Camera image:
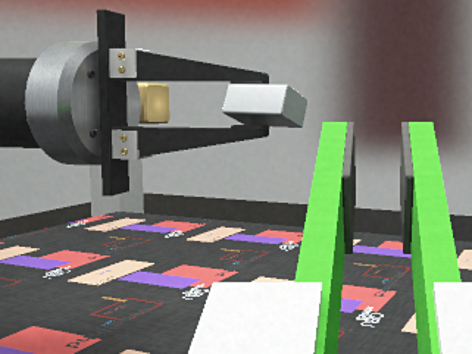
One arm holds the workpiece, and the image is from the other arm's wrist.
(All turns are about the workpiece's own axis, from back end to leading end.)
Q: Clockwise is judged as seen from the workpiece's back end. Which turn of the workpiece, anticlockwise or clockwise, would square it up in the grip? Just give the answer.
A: Clockwise
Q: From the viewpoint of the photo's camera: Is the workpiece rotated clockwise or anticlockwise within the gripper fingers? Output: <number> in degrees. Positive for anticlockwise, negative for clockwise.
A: -20
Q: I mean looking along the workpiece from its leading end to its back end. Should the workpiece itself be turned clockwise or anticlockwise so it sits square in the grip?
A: Anticlockwise
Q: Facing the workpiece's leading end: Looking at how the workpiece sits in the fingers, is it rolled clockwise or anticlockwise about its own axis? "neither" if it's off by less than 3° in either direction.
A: Clockwise
